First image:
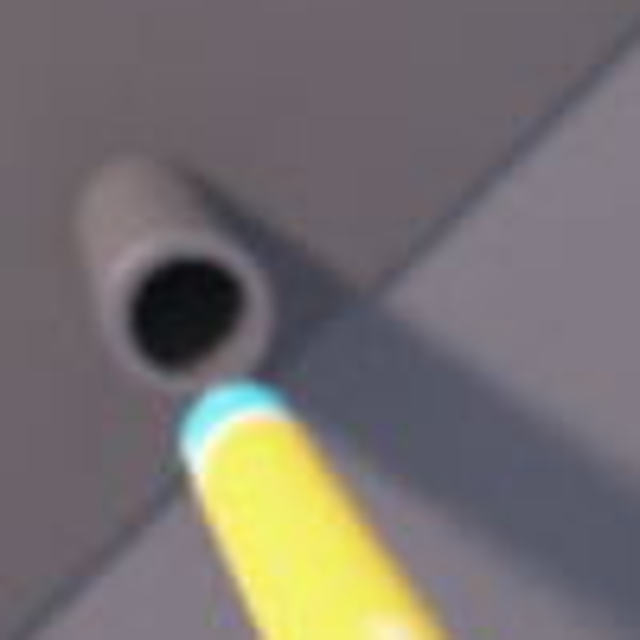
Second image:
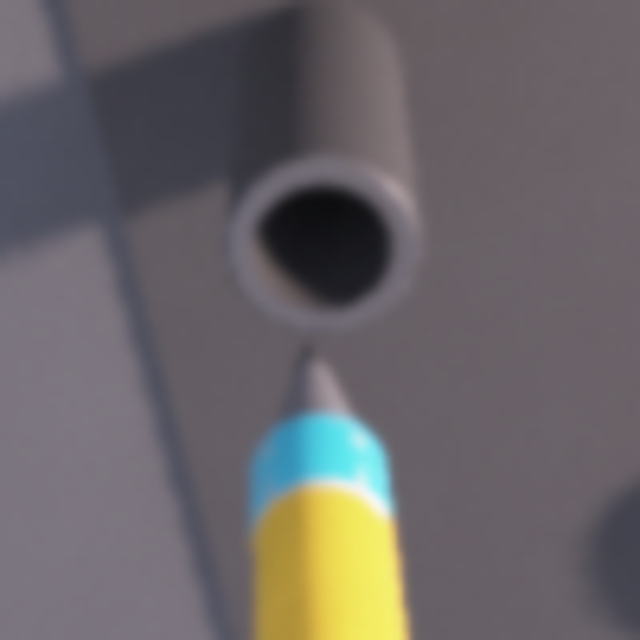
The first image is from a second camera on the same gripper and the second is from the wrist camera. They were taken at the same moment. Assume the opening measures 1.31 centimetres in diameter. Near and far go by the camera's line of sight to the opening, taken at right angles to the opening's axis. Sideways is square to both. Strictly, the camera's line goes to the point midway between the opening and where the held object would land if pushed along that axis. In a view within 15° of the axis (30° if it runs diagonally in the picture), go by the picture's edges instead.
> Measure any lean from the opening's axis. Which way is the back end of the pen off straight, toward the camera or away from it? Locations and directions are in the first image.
Toward the camera, by 2°.
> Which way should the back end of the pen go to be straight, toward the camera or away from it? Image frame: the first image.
Away from the camera, by 2°.
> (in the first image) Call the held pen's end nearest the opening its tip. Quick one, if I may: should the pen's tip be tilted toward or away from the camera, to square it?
Toward
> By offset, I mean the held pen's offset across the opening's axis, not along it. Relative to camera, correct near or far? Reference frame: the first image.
Near
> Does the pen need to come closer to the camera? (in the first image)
Yes.
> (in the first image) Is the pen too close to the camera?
No.
